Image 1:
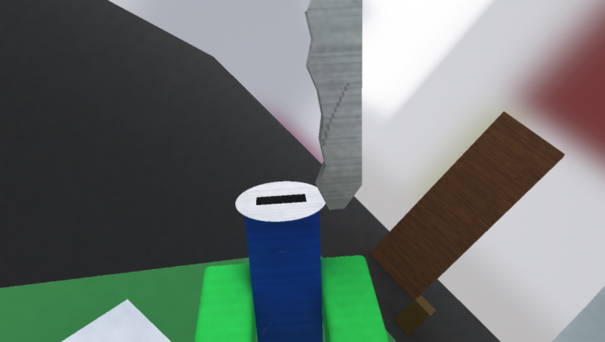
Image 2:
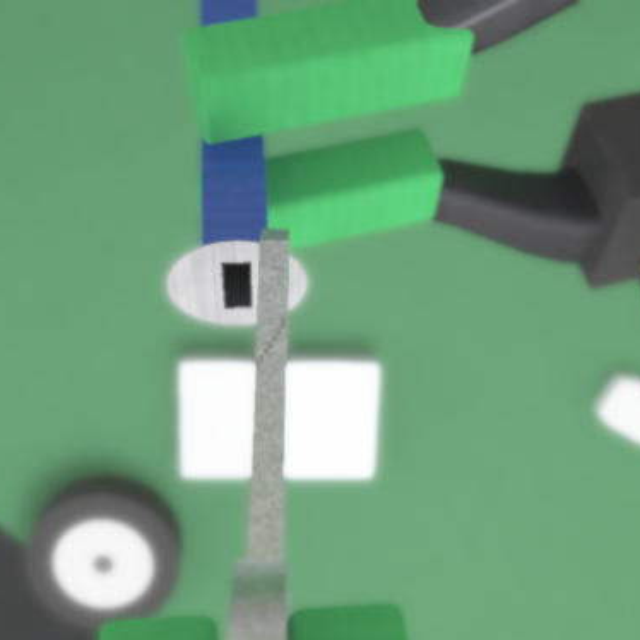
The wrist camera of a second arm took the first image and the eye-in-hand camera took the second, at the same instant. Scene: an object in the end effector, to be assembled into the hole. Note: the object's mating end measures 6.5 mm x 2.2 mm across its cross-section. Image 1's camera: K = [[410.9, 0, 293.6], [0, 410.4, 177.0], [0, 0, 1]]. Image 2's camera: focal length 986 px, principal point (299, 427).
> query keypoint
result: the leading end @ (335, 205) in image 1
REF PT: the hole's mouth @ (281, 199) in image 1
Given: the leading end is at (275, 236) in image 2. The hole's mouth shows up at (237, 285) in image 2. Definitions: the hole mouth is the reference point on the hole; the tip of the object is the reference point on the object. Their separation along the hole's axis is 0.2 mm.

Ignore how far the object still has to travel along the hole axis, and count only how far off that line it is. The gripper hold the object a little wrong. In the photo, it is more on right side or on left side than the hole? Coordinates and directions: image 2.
Right side
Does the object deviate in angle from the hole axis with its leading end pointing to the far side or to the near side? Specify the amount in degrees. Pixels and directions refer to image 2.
0°
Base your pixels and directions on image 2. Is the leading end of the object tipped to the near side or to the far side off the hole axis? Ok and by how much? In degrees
0°
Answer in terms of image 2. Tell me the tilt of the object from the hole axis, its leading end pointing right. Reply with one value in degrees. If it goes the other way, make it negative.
+4
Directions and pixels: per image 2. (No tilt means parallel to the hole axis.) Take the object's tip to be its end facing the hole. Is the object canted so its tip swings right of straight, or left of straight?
Right
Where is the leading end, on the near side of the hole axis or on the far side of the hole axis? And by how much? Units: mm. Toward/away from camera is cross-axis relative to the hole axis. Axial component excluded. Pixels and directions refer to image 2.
6.9 mm to the near side
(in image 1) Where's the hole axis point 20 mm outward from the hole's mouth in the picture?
(270, 47)
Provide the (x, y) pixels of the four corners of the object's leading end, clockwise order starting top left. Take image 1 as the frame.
(326, 203), (341, 201), (344, 208), (329, 209)
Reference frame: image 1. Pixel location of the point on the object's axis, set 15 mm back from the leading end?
(333, 88)
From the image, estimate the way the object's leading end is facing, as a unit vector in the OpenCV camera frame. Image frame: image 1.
[0.05, 0.94, 0.33]
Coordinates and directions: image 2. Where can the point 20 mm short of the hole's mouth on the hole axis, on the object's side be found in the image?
(243, 492)
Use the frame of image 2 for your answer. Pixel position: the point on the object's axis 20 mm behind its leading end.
(269, 454)
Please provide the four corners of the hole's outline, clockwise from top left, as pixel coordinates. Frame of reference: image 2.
(220, 262), (251, 261), (252, 307), (224, 308)
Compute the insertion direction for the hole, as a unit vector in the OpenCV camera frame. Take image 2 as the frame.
[-0.05, -0.88, 0.47]
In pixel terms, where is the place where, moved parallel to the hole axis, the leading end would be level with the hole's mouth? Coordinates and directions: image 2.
(275, 234)
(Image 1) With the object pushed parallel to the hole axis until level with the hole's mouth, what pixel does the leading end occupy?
(335, 207)
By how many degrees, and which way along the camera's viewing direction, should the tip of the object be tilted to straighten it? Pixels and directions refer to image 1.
4° away from the camera
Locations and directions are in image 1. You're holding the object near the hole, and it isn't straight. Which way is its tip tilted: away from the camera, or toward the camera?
toward
